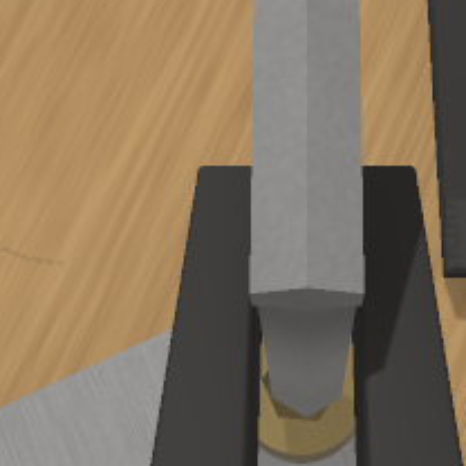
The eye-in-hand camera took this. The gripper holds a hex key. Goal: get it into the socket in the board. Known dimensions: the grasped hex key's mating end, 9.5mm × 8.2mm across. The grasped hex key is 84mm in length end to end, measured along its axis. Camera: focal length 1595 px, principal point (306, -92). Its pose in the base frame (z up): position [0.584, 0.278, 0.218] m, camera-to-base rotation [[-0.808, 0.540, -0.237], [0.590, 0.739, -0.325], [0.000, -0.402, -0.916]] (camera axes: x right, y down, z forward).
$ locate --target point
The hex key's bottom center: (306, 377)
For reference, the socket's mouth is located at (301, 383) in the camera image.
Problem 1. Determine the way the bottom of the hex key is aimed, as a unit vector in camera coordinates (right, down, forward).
[0.00, 0.40, 0.92]

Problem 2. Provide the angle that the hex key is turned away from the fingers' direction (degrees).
57 degrees

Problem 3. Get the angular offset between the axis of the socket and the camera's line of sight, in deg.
7 degrees

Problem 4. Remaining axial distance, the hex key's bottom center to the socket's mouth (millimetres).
Unclear from nearly end-on: about 0 to 20 mm. A side view would help.

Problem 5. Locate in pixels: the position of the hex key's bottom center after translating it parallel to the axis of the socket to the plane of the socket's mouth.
(306, 380)

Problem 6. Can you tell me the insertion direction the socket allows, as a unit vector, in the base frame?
[0.00, 0.00, -1.00]

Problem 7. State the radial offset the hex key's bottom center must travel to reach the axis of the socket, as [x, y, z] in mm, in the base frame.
[0.7, -0.1, 0.0]

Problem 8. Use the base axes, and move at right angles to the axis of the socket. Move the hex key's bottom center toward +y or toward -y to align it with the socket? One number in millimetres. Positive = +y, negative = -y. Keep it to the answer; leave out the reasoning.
-0.1

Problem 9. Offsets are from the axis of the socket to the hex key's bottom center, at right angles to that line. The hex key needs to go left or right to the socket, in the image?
Left

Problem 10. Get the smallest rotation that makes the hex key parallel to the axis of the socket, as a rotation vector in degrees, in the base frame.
[0, 0, 0]

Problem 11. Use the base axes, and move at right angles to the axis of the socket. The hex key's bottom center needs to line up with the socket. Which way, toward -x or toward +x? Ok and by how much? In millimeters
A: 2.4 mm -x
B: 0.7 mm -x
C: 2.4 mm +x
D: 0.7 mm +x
D
